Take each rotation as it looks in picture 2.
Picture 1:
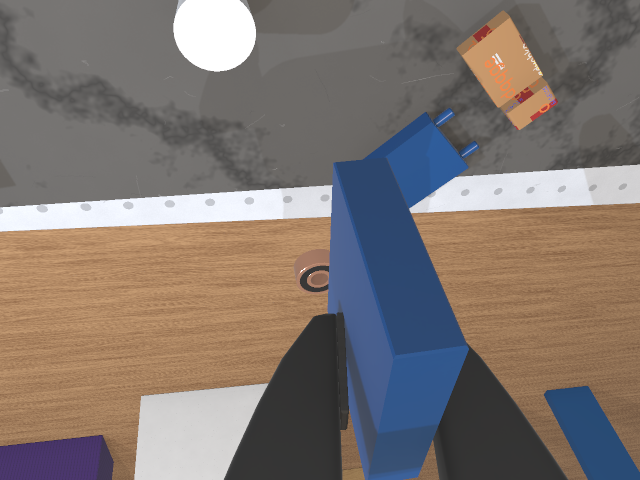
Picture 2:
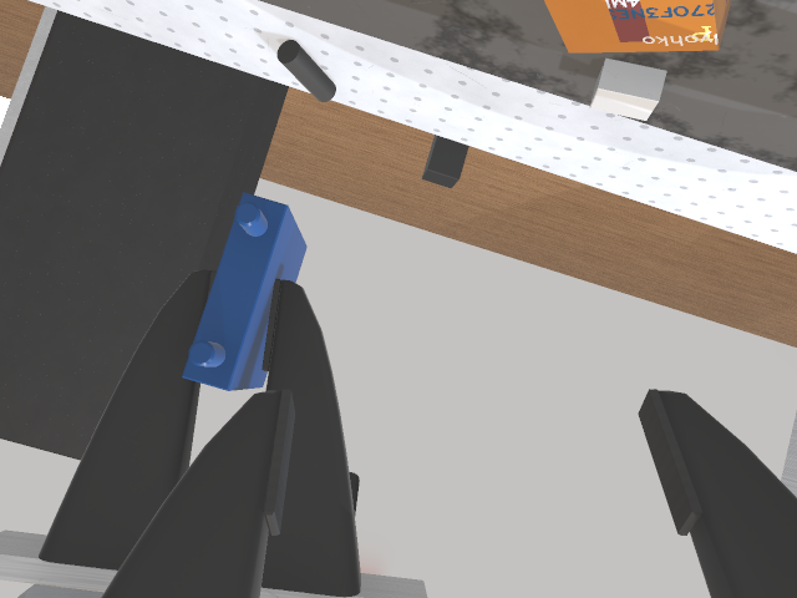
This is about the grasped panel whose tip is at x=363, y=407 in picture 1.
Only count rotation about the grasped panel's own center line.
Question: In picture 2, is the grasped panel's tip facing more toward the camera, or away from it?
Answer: Toward
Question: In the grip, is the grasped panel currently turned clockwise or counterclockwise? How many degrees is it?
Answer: 9° clockwise
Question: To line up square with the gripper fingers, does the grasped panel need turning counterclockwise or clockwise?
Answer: Counterclockwise
